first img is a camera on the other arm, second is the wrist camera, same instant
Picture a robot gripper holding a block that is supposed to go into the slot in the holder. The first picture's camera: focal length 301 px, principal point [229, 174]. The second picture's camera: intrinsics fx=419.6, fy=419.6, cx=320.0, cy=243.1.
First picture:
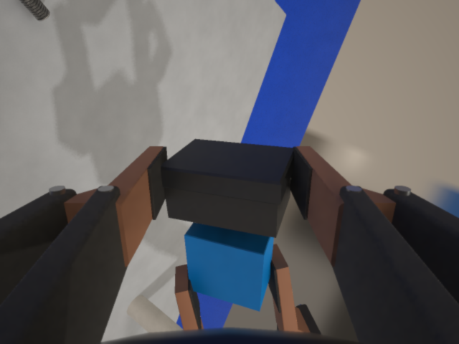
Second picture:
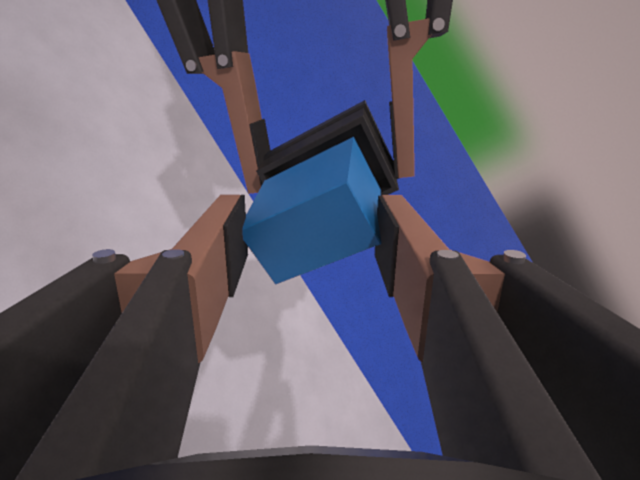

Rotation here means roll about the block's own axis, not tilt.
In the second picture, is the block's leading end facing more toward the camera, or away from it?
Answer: away

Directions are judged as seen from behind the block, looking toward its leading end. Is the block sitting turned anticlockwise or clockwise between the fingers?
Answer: anticlockwise

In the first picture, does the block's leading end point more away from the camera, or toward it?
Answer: toward
